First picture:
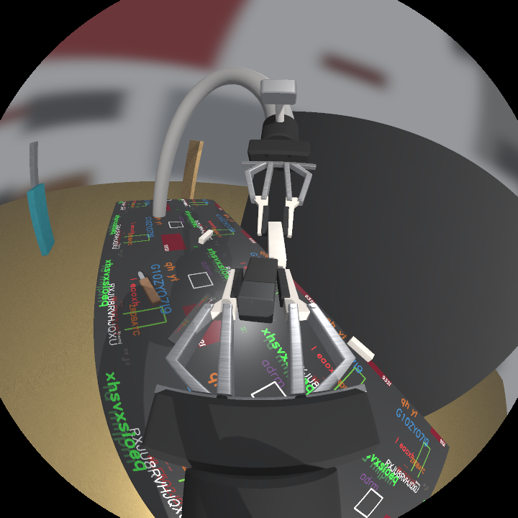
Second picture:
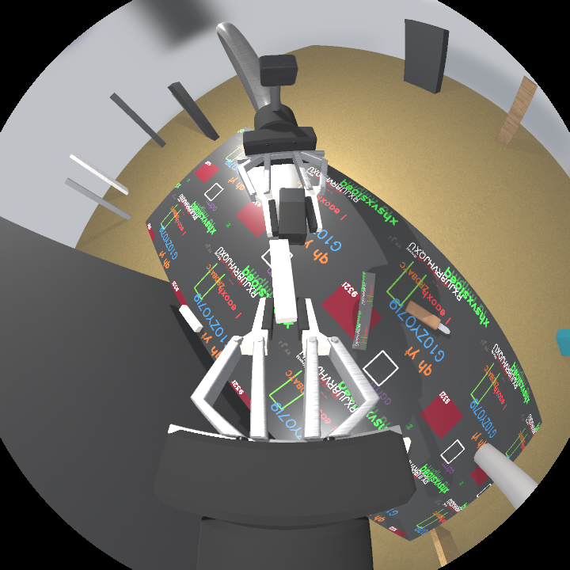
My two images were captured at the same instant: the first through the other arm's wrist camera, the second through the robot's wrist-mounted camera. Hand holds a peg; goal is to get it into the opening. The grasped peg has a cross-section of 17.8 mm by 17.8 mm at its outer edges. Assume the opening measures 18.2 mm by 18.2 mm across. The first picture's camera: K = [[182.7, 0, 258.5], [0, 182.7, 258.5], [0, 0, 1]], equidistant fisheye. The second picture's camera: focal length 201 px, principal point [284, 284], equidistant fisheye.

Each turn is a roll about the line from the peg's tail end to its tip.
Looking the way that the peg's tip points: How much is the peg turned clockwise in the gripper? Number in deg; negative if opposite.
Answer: -0.5
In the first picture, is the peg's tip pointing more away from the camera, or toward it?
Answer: toward
